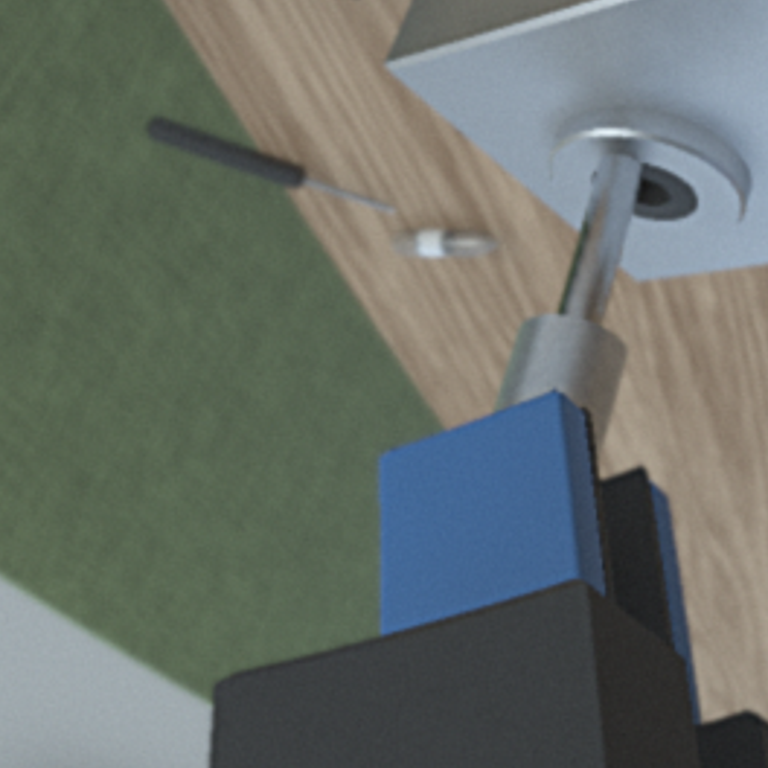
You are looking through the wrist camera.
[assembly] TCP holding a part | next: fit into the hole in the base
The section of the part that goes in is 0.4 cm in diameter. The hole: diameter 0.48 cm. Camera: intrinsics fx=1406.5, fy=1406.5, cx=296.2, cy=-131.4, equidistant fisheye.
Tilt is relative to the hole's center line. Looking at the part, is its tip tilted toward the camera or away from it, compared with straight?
away
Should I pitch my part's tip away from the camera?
No.
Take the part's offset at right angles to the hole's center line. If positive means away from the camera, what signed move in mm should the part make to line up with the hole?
+4.5 mm
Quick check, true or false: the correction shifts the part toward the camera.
False
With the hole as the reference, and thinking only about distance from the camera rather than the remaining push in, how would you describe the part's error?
Closer to the camera than the target
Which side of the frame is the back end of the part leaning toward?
Right
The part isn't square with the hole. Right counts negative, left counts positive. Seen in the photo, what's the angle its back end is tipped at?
-2.5°
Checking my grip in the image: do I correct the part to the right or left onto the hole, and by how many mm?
Right, 2.7 mm
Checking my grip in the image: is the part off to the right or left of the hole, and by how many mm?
Left, 2.7 mm
